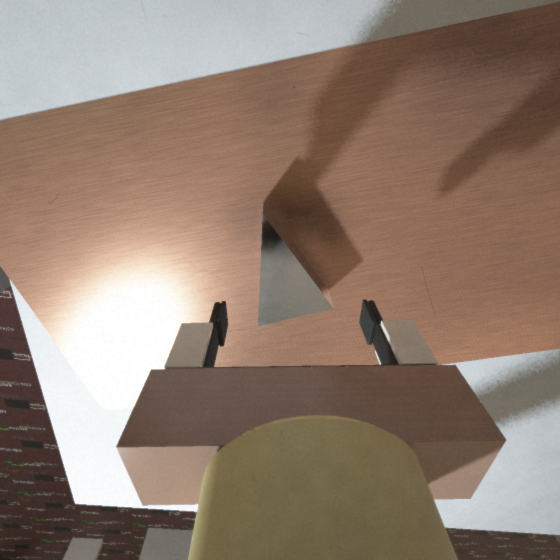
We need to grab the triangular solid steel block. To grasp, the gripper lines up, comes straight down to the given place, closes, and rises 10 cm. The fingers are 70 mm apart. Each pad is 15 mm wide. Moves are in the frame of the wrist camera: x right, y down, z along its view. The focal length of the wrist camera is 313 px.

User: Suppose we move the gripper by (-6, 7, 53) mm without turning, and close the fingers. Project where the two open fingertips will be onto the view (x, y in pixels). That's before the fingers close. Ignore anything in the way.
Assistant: (231, 314) and (331, 313)

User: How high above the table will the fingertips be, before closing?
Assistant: 5 mm

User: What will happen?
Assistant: It slips out as the fingers close.
